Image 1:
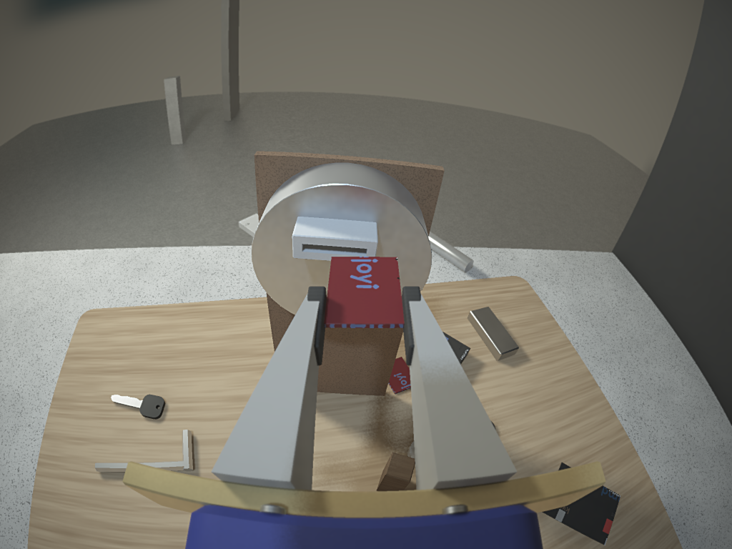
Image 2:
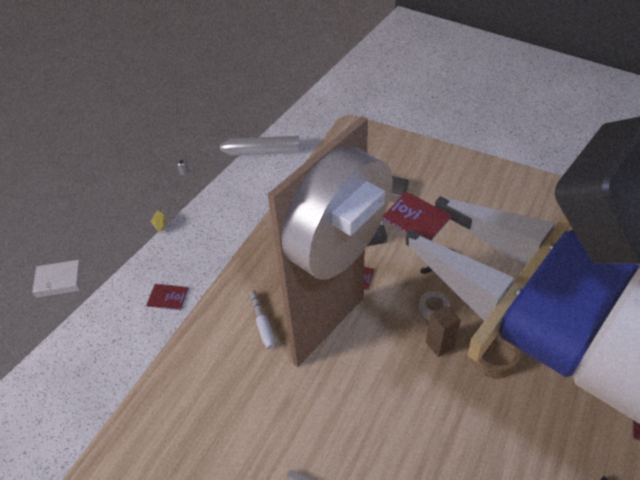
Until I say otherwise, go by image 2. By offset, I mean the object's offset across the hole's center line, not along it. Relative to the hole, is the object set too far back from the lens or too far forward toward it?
Too far back from the lens, 3.1 mm.
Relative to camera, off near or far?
Far
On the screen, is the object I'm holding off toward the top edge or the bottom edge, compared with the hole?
top
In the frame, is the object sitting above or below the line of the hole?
Above
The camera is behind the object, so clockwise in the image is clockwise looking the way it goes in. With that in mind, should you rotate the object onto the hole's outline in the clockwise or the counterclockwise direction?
Rotate it in the clockwise direction.
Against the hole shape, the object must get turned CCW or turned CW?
CW
